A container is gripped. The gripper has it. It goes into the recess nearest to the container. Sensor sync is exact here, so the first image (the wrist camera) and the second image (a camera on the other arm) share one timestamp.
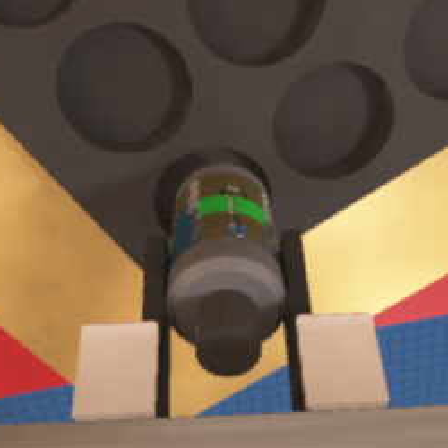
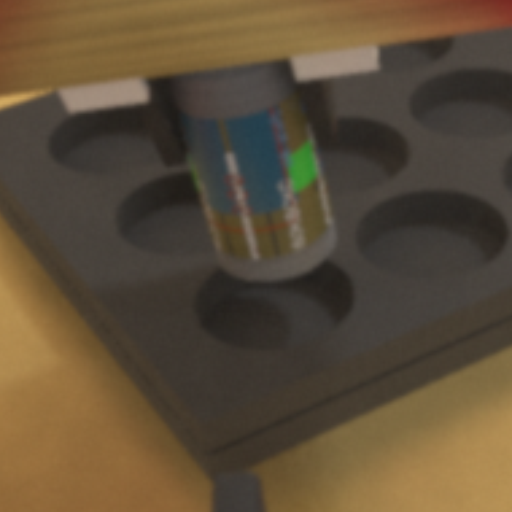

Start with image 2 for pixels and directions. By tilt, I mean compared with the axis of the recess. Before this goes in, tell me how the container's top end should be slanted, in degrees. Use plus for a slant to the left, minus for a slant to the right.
-5°
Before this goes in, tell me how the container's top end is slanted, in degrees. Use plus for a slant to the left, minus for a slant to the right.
+5°
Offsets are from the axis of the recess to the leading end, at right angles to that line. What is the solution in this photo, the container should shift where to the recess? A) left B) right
A
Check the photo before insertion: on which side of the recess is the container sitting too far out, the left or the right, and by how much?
The right, 2.2 mm
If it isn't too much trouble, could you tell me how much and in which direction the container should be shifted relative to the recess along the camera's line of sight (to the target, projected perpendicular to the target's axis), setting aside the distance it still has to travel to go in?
3.9 mm toward the camera
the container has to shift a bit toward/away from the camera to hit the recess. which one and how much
toward, 3.9 mm
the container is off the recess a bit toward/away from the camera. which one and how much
away, 3.9 mm
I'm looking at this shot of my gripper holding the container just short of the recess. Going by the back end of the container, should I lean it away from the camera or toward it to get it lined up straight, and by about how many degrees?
Toward the camera, 2°
